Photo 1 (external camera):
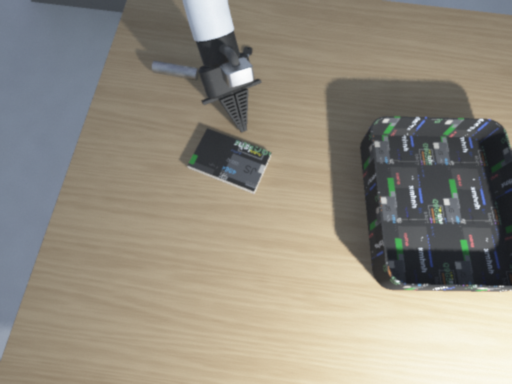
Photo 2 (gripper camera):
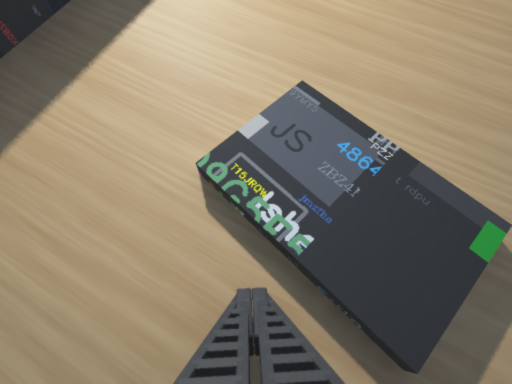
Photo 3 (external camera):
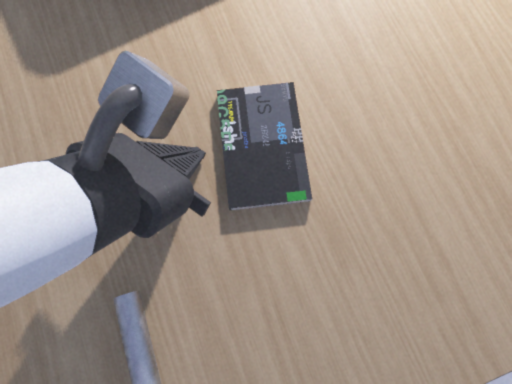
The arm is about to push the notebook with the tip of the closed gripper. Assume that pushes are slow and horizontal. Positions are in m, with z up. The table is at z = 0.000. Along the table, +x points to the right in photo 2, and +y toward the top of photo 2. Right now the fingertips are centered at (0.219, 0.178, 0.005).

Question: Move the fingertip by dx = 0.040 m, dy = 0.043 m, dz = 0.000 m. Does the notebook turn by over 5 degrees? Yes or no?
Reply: No

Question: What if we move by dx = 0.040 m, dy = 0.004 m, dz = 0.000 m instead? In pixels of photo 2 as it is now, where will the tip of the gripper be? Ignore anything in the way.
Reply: (344, 286)
